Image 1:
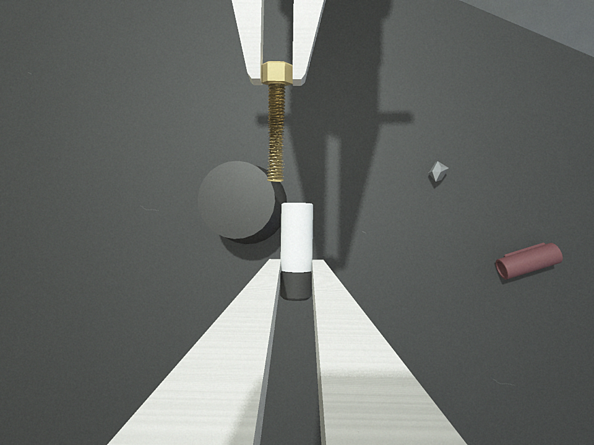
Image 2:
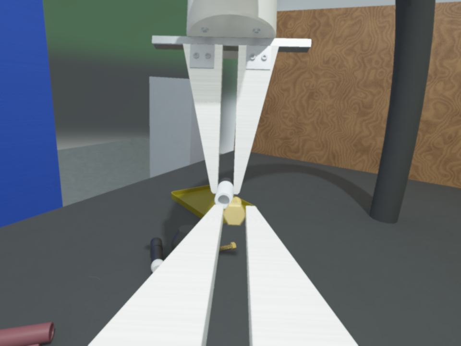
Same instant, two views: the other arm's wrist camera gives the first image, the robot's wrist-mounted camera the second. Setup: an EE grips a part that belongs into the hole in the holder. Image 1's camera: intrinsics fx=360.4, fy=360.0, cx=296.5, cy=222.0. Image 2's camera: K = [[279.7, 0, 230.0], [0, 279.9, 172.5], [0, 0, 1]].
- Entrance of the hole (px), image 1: [297, 203]
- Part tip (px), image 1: [275, 180]
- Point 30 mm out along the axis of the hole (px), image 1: [298, 118]
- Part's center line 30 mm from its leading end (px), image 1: [276, 90]
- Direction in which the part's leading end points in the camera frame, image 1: [-0.03, 0.98, 0.19]
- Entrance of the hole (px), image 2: [223, 200]
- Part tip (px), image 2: [236, 201]
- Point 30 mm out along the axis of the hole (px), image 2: [220, 221]
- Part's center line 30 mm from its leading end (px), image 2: [234, 212]
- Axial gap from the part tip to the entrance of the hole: 7.7 mm
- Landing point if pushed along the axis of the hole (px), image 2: [236, 197]
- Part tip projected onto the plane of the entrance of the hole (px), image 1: [275, 203]

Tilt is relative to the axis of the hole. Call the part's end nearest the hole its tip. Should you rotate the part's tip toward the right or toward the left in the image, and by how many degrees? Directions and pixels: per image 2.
Toward the left, 2°

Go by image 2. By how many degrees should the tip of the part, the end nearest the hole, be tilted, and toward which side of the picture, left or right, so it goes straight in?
2° to the left

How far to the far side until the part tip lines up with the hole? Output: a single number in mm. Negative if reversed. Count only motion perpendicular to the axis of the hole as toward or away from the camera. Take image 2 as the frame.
2.8

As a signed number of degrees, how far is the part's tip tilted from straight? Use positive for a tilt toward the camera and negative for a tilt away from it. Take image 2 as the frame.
-11°

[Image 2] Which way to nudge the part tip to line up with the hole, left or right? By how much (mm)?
Left, 7.5 mm

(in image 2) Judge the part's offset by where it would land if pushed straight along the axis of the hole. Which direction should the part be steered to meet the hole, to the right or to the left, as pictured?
It should be steered to the left.

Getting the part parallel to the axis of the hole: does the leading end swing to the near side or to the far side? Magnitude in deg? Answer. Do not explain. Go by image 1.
Near side, 11°

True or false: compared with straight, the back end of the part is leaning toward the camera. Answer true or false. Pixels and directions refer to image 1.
true
